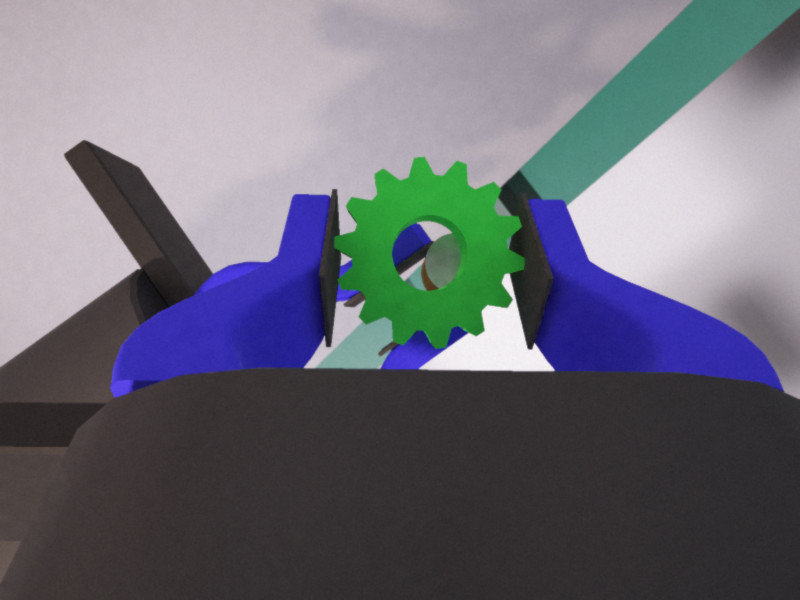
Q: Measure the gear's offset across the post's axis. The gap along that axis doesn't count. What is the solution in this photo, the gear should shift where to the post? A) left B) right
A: B
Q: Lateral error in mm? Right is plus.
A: -5.3 mm
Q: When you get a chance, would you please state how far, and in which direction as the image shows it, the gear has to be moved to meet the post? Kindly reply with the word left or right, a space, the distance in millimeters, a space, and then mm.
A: right 5.3 mm
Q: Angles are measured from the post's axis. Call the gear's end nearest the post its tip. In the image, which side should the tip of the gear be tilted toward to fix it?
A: Right
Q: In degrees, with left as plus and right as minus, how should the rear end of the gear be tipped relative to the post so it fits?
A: +6°
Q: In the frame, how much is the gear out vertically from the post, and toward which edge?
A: 0.8 mm, toward the top edge
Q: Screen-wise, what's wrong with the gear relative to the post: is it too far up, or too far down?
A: It's too far up on the screen.
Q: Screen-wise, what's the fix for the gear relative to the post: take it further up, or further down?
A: Take it further down on the screen.
